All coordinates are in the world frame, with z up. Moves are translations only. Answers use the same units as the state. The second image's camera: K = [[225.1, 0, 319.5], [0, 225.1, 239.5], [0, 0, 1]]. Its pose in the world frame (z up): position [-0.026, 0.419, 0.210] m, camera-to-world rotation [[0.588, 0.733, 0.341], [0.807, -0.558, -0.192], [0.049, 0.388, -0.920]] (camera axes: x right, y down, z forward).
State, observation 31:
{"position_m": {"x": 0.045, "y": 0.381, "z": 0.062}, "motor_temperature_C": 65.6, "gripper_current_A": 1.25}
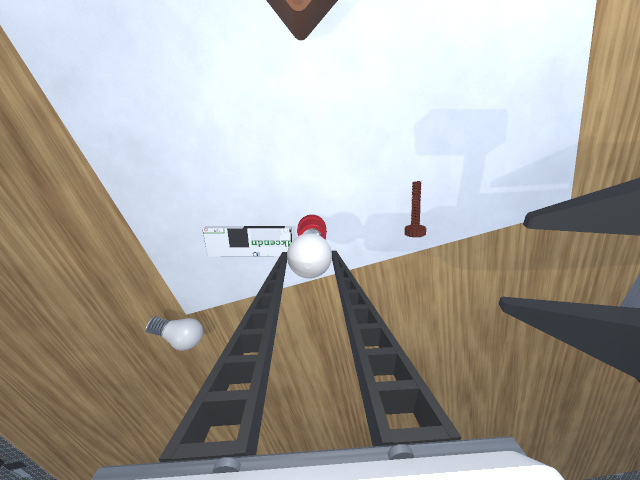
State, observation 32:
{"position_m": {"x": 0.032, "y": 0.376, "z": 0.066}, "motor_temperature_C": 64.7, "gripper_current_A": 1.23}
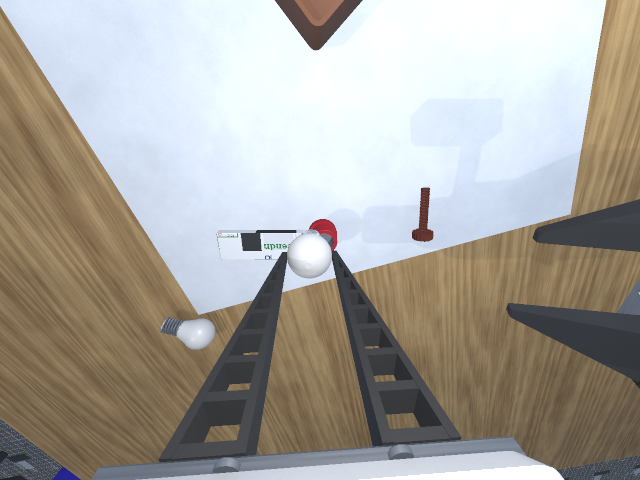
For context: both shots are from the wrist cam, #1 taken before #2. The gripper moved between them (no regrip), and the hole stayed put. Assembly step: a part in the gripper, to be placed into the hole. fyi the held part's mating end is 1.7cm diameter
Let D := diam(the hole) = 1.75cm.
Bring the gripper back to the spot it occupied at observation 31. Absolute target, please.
{"x": 0.045, "y": 0.381, "z": 0.062}
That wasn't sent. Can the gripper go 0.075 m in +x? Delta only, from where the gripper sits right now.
{"x": 0.075, "y": 0.000, "z": 0.000}
